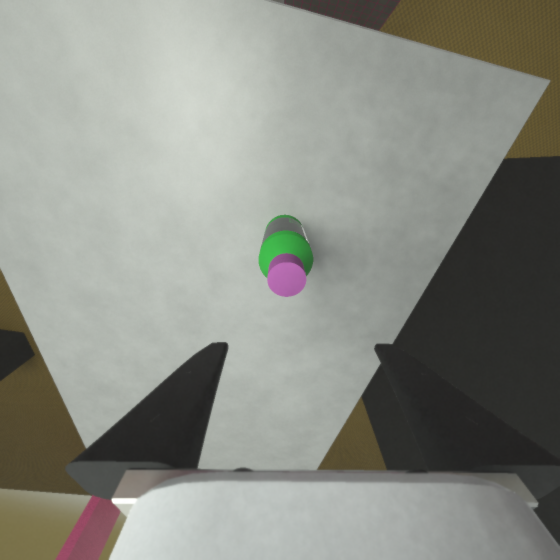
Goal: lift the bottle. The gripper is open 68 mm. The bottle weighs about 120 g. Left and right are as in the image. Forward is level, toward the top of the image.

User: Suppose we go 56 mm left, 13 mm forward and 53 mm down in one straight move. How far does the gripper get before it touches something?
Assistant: All the way
